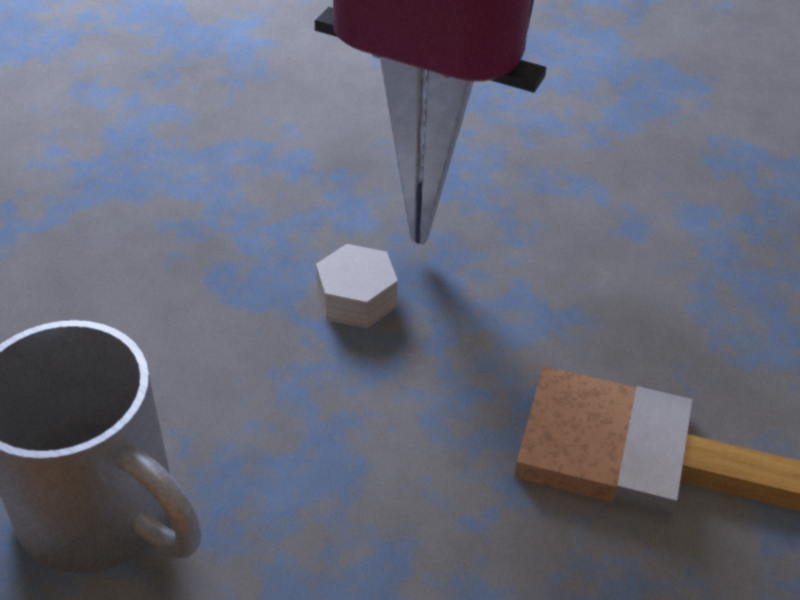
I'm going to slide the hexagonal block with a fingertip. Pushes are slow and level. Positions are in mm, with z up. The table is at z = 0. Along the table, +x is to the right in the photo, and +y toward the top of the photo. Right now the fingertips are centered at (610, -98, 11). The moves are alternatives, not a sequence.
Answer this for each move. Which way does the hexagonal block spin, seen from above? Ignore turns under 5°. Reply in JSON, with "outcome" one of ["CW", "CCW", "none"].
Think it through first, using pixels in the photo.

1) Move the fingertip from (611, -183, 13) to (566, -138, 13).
Center of mass: (356, 285)
Path: (424, 356) to (333, 288)
Looking along the push, its line passes 12 mm left of the center of mass.
Pushing on the left turns it clockwise.
Answer: {"outcome": "CW"}

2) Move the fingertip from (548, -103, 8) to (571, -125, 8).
Center of mass: (356, 285)
Path: (302, 247) to (343, 277)
The line of the push goes through the center of mass.
That leaves almost no lever to turn it.
Answer: {"outcome": "none"}
